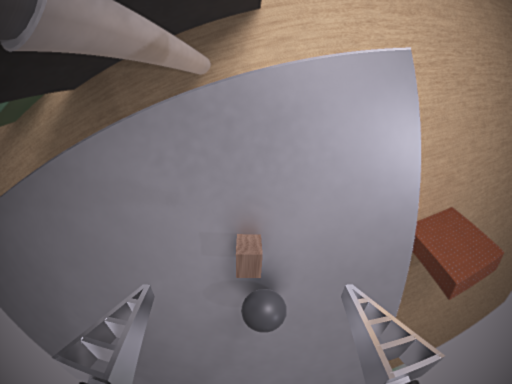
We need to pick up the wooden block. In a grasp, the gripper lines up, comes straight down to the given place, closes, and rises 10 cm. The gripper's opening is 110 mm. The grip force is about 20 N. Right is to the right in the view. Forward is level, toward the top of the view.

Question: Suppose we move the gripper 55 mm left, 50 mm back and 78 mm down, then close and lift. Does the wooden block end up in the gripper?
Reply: No.

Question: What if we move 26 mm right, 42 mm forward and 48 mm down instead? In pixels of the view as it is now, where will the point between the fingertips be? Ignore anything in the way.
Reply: [288, 188]

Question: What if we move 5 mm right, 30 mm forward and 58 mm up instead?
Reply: [262, 377]

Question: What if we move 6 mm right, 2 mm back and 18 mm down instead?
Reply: [258, 276]
